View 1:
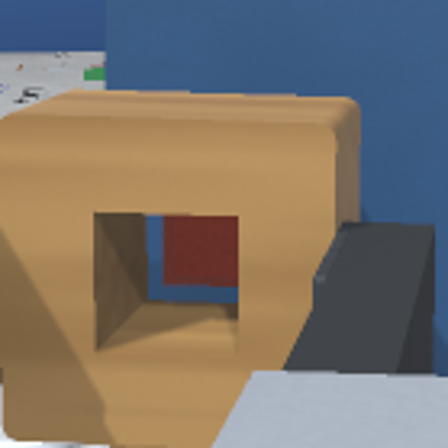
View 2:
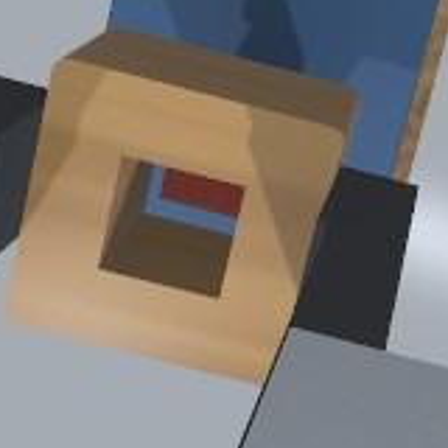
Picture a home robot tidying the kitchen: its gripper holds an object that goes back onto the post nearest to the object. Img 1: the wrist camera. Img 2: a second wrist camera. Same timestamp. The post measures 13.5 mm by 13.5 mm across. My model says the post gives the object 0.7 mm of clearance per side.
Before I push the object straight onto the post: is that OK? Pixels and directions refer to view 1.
Yes. It's lined up and straight, so slide it straight on.
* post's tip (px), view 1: (214, 236)
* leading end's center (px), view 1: (210, 240)
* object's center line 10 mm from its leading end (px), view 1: (182, 269)
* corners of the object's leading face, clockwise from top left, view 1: (61, 88), (361, 97), (357, 388), (65, 377)
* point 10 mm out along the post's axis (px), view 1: (186, 265)
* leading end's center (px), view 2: (208, 176)
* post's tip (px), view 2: (211, 172)
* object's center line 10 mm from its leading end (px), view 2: (184, 209)
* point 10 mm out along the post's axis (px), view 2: (187, 204)
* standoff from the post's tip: 1.3 mm
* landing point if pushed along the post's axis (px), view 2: (211, 172)
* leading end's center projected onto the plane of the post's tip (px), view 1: (214, 236)
